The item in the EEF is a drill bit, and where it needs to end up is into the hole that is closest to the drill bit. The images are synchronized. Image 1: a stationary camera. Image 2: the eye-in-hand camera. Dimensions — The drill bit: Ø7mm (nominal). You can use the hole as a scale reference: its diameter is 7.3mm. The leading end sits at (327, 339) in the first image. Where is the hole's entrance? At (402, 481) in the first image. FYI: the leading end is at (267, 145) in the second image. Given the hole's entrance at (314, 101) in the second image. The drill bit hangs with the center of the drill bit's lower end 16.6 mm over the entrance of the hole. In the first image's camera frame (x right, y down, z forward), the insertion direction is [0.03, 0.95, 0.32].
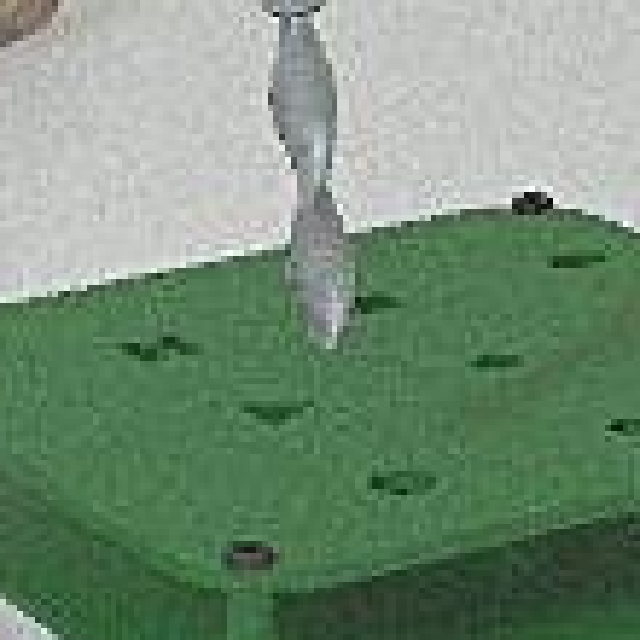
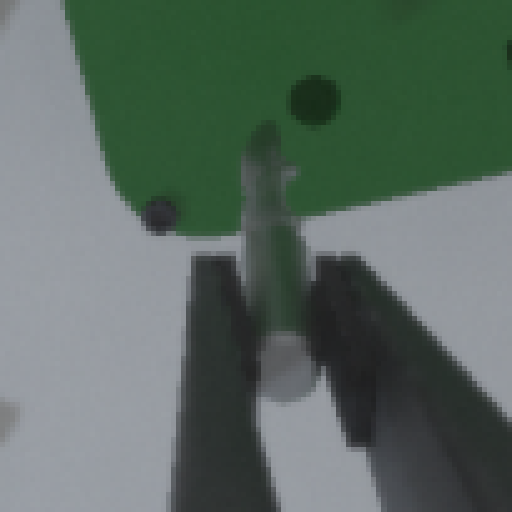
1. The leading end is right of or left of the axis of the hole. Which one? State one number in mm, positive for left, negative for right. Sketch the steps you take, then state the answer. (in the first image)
Leading end at (327, 339), hole at (402, 481)
Gap along the axis ≈ 16.6 mm
Pushed straight in, it lands at (334, 493)
Its miss has a component of 69.3 px left
Scale that way ≈ 9.68 px/mm
Offset = 69.3 / 9.68 = 7.2 mm
=> 7.2
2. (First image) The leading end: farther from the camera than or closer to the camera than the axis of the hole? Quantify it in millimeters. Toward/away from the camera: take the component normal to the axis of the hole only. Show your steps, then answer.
The first image: leading end at (327, 339), hole at (402, 481)
The second image: leading end at (267, 145), hole at (314, 101)
Let g be the gap along the axis, d the offset away from the first image's camera, and s the offset to the right in the first image
s ≈ -7.2 mm
In the first image it looks 14.6 mm out along the axis: 0.94 g + 0.34 d = 14.6
In the second image it looks 3.3 mm out along the axis: 0.31 g - 0.77 d + 0.56 s = 3.3
Solving: g = 16.6 mm, d = -2.9 mm
=> 2.9 mm closer
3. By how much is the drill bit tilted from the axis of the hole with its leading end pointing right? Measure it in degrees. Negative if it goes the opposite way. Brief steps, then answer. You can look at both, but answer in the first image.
Leading end at (327, 339)
30 mm back along its center line: (298, 54)
If it were straight, that would be at (314, 52)
The difference has a component of 15.8 px left
At about 10.08 px/mm, that's 15.8 / 10.08 = 1.6 mm
Its back end leans asin(1.6 / 30) = 3° that way, so its leading end points right
=> 3
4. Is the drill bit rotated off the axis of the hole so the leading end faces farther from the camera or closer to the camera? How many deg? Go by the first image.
1° farther
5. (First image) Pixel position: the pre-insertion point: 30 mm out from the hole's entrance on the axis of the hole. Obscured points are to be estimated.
(392, 203)
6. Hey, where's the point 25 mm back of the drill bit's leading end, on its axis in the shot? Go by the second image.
(272, 217)
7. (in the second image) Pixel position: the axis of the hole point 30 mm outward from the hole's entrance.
(341, 176)
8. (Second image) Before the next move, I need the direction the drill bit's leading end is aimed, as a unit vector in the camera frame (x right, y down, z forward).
[0.08, -0.32, 0.94]
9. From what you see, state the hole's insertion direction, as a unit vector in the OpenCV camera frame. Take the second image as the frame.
[0.02, -0.32, 0.95]
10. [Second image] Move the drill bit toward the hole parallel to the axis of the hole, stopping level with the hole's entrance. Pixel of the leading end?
(258, 106)
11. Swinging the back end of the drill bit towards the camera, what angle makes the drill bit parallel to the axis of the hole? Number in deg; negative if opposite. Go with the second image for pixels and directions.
-1
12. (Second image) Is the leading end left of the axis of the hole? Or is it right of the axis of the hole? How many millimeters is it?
7.5 mm left
